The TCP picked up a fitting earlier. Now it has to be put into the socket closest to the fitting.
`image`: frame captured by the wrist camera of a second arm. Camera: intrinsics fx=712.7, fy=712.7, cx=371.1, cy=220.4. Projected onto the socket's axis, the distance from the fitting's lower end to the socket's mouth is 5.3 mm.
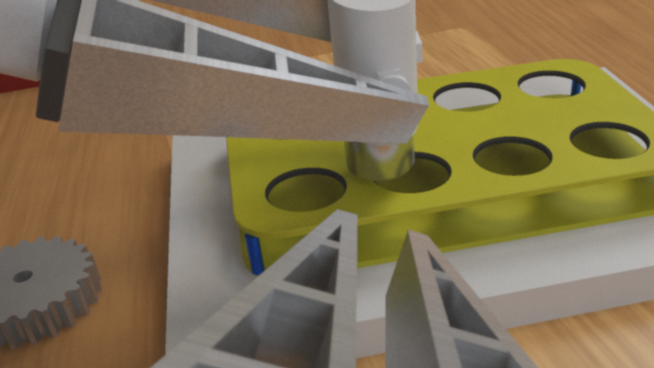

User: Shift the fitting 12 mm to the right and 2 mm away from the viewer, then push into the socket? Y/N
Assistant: Yes. It's already straight, so go ahead.
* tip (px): (380, 163)
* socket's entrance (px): (411, 171)
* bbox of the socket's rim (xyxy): [373, 152, 449, 191]
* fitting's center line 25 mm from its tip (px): (376, 105)
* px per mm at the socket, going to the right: 2.5
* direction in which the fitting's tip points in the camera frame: [0.06, 0.82, 0.57]
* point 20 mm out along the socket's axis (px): (409, 126)
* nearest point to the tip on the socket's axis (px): (410, 159)
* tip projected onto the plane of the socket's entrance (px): (380, 175)
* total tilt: 0°
